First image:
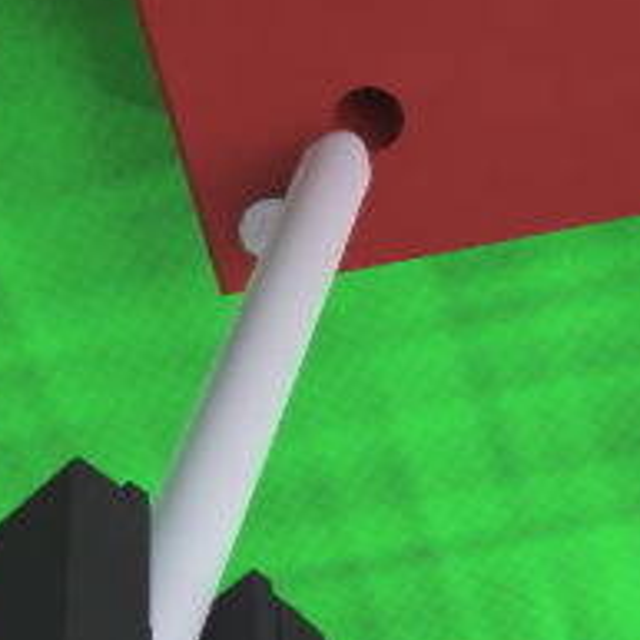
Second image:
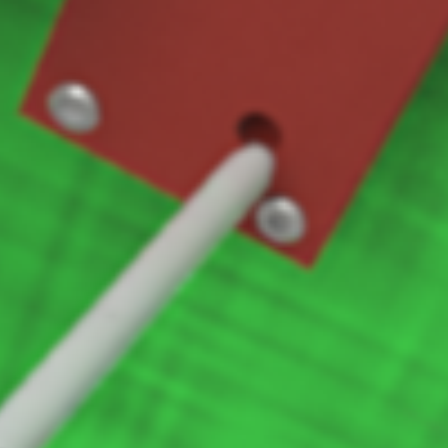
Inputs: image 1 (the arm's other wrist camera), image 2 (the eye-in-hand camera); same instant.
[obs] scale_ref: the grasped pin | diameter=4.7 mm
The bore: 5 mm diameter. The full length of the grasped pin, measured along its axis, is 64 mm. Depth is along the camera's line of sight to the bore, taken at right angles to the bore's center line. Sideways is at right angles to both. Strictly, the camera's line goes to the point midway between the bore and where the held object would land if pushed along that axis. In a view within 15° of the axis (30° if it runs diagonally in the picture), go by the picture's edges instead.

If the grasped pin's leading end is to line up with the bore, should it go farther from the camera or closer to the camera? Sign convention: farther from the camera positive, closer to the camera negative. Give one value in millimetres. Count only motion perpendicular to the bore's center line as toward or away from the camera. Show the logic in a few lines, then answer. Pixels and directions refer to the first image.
The first image: tip at [342, 153], bore at [368, 120]
The second image: tip at [259, 159], bore at [259, 133]
Let g be the gap along the axis, d the offset away from the first image's camera, and s the offset to the right in the first image
s ≈ -1.6 mm
In the first image it looks 2.2 mm out along the axis: 0.46 g + 0.89 d + 0.01 s = 2.2
In the second image it looks 1.5 mm across the axis (right is positive): 0.99 d + 0.17 s = 1.5
Solving: g = 1.4 mm, d = 1.8 mm
So: -1.8
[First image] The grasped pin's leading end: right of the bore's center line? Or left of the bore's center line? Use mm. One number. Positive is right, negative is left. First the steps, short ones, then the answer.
Tip at [342, 153], bore at [368, 120]
Gap along the axis ≈ 1.3 mm
Pushed straight in, it lands at [343, 144]
Its miss has a component of 23.9 px left
Scale that way ≈ 14.69 px/mm
Offset = 23.9 / 14.69 = 1.6 mm
So: -1.6
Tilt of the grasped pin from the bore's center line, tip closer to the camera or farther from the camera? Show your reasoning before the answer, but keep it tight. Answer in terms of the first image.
Tip at [342, 153]
50 mm back along its center line: [178, 559]
If it were straight, that would be at [317, 626]
The difference has a component of 52.8 px closer to the camera
At about 15.07 px/mm, that's 52.8 / 15.07 = 3.5 mm
Its tail end leans asin(3.5 / 50) = 4° that way, so its tip points farther from the camera
So: farther
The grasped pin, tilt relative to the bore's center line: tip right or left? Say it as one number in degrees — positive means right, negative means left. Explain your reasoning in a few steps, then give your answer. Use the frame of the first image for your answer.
Tip at [342, 153]
50 mm back along its center line: [178, 559]
If it were straight, that would be at [317, 626]
The difference has a component of 141.0 px left
At about 19.5 px/mm, that's 141.0 / 19.5 = 7.2 mm
Its tail end leans asin(7.2 / 50) = 8° that way, so its tip points right
So: 8
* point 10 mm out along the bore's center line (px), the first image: [365, 194]
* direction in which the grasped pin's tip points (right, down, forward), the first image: [0.23, -0.59, 0.78]
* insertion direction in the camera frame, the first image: [0.09, -0.65, 0.75]
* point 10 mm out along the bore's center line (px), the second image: [227, 180]
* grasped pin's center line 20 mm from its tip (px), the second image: [165, 266]
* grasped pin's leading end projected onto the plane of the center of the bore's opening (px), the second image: [263, 153]
